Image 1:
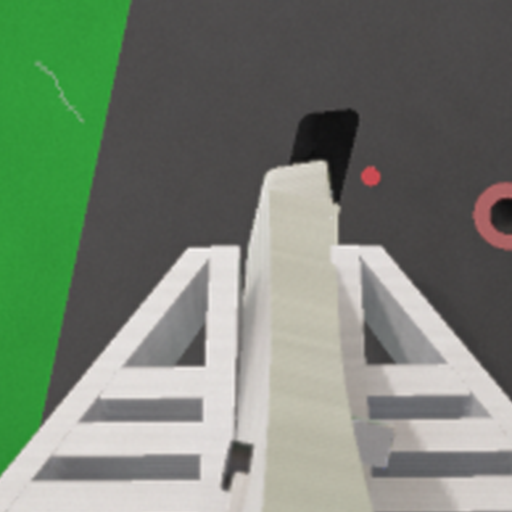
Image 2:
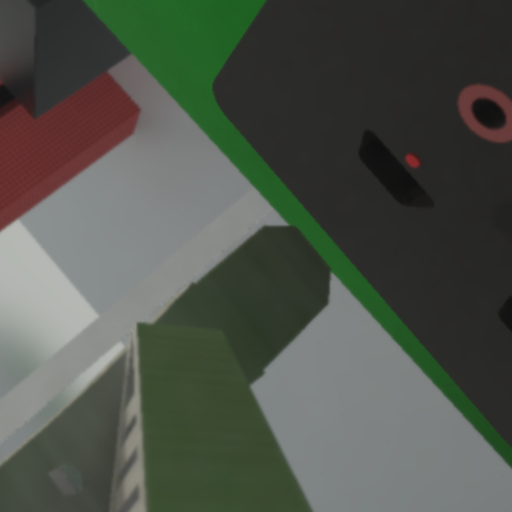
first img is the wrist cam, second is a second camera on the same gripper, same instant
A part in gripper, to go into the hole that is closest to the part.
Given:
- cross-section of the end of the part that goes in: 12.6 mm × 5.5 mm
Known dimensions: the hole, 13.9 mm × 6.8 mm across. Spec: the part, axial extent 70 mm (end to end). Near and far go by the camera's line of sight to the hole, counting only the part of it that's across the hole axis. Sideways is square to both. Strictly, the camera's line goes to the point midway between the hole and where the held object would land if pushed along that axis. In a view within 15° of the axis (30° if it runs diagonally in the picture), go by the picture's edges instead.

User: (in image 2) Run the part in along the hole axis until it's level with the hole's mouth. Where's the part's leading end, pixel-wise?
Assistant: x=391, y=174
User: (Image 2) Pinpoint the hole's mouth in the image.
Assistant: x=390, y=173
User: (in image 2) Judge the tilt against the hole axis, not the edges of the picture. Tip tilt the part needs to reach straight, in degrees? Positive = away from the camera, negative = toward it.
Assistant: -13°
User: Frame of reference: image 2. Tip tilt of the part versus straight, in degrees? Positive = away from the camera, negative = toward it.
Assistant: +13°
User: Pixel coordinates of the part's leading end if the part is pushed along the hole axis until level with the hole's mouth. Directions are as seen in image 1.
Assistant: x=318, y=161
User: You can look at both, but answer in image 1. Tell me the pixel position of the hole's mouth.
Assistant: x=319, y=160
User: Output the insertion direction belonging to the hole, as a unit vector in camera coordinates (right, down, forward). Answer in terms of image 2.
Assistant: [0.73, -0.57, 0.37]
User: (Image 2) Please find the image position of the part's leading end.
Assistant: x=307, y=251
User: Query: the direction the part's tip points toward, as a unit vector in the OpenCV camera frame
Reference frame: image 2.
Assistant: [0.68, -0.47, 0.57]
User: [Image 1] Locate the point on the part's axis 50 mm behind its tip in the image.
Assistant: x=288, y=488
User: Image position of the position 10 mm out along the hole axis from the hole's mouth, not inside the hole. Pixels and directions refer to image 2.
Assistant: x=344, y=216
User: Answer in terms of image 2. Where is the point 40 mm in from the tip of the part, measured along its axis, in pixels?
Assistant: x=77, y=462
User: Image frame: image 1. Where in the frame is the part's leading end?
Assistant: x=284, y=203
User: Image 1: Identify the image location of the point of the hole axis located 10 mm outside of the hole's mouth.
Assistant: x=301, y=183
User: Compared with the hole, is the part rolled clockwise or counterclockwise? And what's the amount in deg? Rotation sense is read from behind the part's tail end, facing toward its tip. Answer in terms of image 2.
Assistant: 0°
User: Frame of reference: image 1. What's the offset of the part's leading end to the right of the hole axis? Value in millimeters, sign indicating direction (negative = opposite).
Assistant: -0.1
